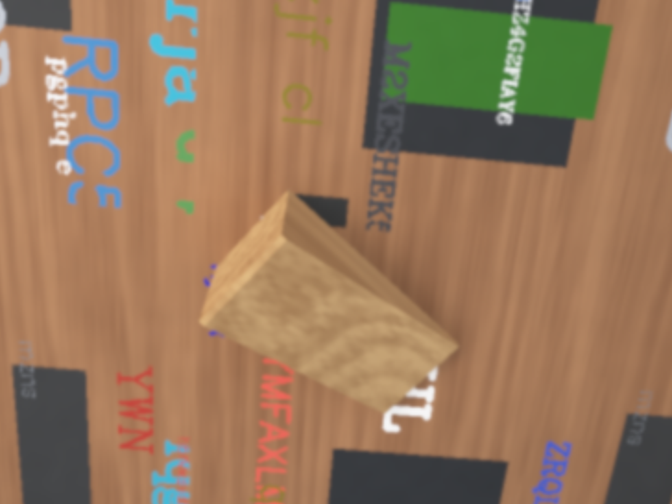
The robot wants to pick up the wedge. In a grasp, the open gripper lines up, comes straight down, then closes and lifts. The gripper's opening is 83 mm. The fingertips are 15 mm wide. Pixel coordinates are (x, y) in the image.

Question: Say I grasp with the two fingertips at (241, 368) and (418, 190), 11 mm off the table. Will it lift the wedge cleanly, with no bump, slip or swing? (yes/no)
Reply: yes
